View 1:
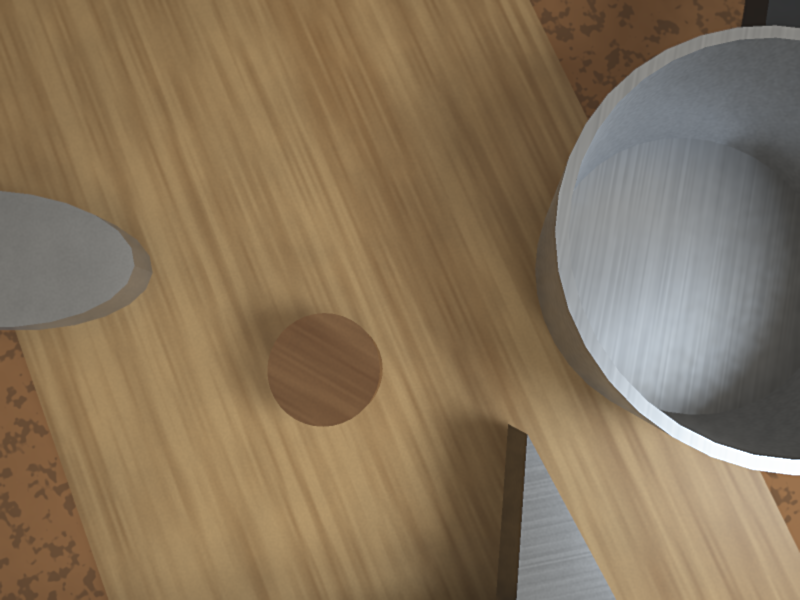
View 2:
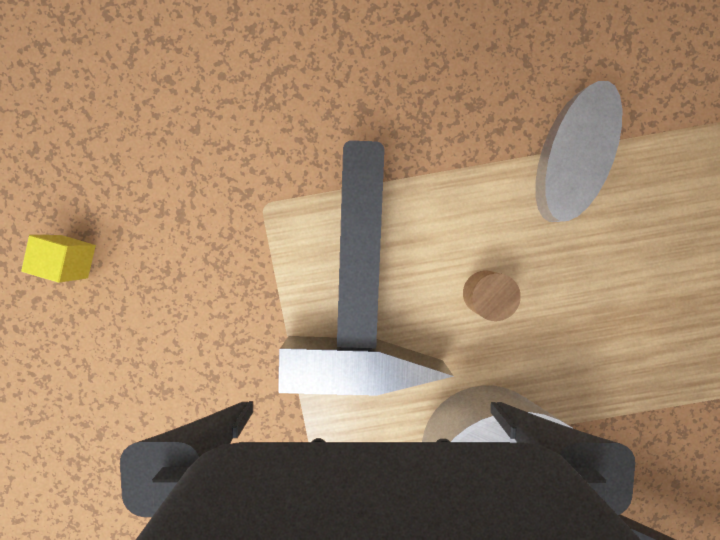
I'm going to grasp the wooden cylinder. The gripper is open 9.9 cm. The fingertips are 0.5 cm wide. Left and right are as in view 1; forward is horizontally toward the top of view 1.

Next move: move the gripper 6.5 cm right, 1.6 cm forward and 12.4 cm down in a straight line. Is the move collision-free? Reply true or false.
false
